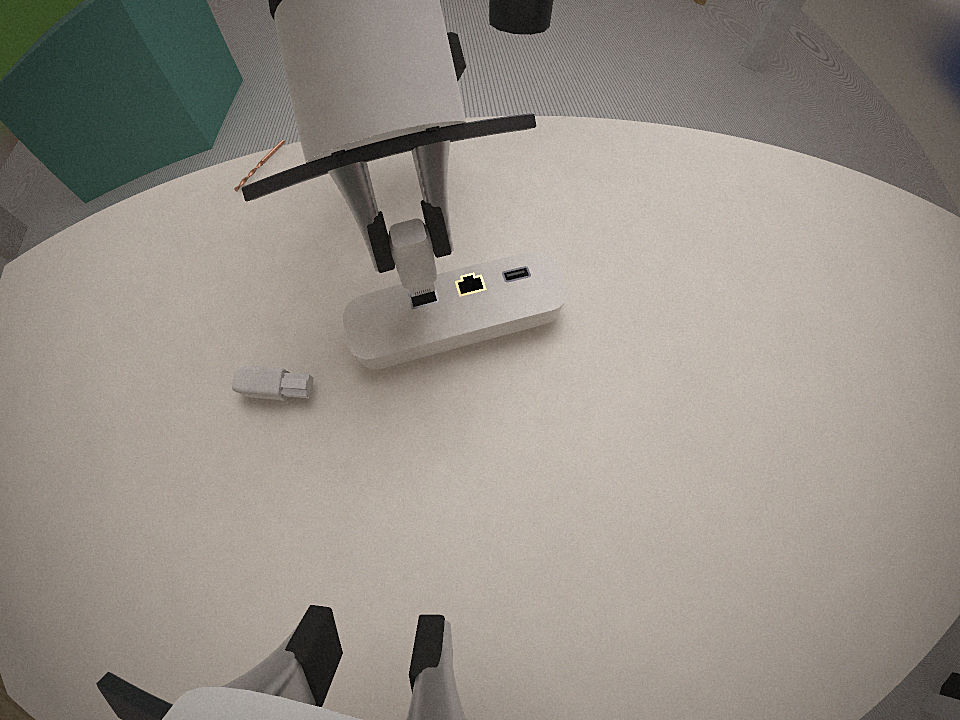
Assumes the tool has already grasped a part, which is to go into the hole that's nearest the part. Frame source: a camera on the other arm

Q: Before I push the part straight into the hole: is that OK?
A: Yes. It's lined up and straight, so slide it straight in.
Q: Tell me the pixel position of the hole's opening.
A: [423, 297]
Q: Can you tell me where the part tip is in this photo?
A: [421, 288]
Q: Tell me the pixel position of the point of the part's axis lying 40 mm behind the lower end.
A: [410, 242]
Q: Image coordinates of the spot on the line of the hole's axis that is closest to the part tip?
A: [421, 288]
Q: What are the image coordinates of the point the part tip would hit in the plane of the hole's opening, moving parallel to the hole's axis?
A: [424, 298]
